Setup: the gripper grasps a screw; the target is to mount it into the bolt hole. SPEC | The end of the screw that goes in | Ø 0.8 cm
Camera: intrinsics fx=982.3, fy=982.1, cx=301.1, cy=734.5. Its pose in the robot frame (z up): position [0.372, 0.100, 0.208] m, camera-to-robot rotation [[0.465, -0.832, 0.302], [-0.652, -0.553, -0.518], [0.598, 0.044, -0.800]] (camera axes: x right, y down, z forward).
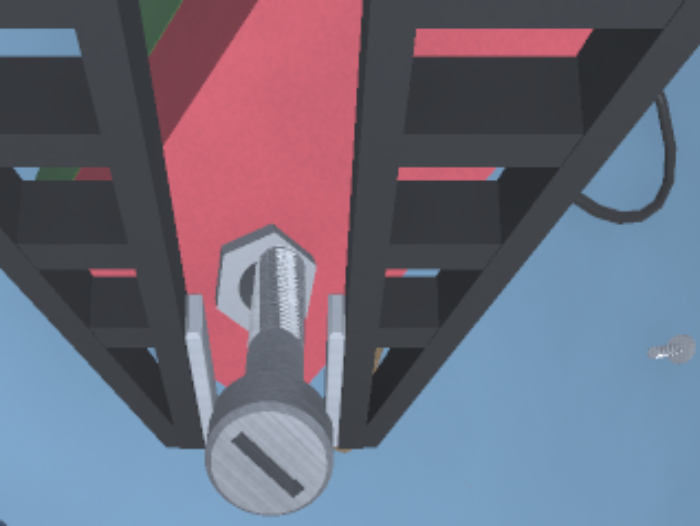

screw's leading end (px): (280, 271)
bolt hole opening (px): (266, 287)
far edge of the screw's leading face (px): (287, 295)
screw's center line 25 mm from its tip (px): (276, 345)
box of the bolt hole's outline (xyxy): [238, 259, 293, 314]
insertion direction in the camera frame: [-0.15, -0.77, 0.62]
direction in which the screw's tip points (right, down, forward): [0.01, -0.73, 0.68]
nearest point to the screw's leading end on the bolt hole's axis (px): (271, 306)
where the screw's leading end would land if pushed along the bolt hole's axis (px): (275, 252)
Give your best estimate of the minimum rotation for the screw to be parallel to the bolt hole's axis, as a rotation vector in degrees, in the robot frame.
[5, 5, 8]
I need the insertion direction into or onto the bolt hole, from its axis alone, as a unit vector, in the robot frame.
[0.75, 0.20, -0.63]
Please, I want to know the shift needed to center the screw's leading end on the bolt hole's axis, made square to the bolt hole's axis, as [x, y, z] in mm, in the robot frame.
[-2.5, -3.2, -4.1]
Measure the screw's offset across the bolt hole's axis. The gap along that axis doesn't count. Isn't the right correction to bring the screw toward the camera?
No
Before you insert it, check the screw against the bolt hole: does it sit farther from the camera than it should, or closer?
Closer
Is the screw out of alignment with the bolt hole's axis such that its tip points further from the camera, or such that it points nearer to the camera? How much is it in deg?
6.1° further
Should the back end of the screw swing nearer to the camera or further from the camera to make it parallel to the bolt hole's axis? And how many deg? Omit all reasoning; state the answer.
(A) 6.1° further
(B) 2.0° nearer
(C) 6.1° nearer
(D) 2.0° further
A
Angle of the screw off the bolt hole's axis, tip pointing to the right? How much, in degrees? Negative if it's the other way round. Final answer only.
+8.2
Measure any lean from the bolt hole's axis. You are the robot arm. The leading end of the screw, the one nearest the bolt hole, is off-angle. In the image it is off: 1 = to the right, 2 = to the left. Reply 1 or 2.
1
